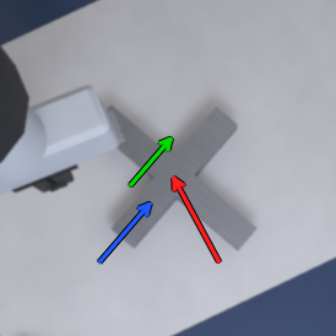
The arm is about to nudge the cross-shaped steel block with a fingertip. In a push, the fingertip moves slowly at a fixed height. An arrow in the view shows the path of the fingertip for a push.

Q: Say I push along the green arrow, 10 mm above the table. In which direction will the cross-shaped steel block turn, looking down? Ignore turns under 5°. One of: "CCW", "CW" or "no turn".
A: CW
